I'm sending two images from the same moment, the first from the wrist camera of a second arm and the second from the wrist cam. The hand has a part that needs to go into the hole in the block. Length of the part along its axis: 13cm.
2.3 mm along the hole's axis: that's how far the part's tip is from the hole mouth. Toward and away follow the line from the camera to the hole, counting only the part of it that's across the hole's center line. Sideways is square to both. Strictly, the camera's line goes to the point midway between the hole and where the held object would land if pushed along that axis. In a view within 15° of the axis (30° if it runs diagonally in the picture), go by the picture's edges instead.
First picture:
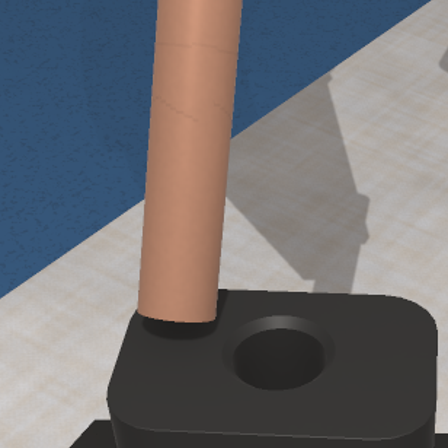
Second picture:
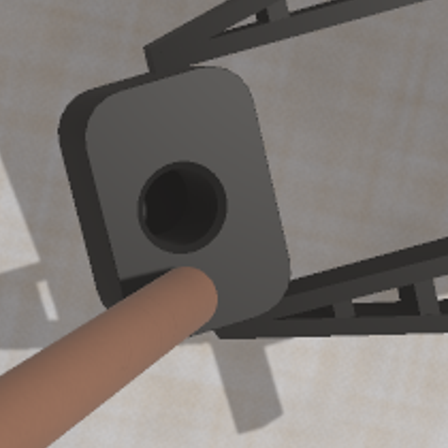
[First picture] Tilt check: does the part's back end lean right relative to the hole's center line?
Yes
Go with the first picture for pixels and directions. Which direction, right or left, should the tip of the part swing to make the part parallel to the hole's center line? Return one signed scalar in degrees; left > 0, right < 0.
-11.1
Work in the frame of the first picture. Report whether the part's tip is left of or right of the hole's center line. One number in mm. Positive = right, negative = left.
-11
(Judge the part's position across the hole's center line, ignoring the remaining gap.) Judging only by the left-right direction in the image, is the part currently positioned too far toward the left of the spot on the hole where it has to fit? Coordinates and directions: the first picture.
Yes
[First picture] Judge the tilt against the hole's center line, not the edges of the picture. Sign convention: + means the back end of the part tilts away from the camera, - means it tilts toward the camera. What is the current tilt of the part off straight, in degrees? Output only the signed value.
+28.5
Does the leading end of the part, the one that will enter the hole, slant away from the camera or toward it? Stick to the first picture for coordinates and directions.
toward
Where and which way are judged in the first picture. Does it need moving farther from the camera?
No.
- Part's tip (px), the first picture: (176, 314)
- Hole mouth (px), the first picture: (278, 351)
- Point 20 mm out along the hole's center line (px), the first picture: (267, 198)
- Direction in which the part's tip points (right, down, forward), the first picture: [-0.12, 0.96, 0.24]
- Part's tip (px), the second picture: (186, 298)
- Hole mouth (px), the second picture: (182, 207)
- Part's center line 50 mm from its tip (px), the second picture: (71, 378)
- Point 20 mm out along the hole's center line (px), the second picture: (225, 221)
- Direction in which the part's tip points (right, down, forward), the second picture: [0.39, -0.24, 0.89]
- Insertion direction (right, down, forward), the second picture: [-0.13, -0.20, 0.97]
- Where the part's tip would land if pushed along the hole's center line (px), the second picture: (181, 295)
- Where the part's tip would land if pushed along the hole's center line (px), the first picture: (178, 330)
